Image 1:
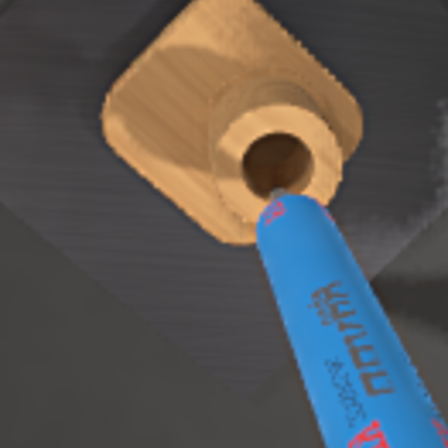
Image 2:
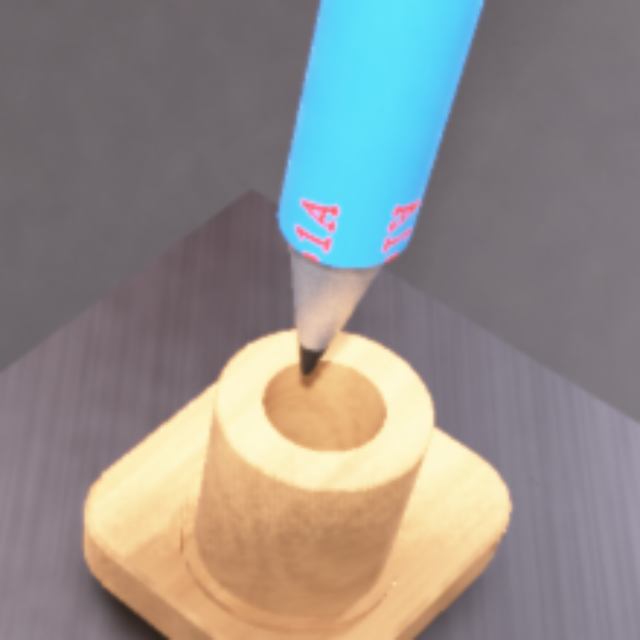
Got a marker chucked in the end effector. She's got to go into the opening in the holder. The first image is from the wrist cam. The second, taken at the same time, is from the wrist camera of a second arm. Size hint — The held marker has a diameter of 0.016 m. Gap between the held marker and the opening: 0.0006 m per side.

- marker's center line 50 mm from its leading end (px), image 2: (382,72)
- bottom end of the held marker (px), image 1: (275,189)
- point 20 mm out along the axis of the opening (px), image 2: (350,302)
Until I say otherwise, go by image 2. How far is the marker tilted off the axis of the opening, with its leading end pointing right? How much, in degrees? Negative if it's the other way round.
-1
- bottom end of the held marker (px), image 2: (306,370)
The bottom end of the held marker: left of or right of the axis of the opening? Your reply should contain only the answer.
left
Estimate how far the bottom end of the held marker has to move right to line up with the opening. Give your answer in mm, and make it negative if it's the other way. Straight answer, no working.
+4
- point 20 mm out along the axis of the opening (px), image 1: (286,194)
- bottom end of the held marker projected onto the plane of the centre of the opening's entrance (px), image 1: (273,181)
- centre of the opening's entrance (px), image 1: (277,167)
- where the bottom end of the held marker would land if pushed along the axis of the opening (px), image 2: (299,400)
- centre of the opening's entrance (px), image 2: (324,405)
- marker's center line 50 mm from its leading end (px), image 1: (312,271)
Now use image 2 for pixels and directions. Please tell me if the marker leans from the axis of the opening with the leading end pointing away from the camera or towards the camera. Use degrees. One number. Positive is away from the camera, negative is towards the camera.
+2
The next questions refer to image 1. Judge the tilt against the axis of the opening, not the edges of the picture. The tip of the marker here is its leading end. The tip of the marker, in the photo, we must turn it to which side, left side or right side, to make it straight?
right
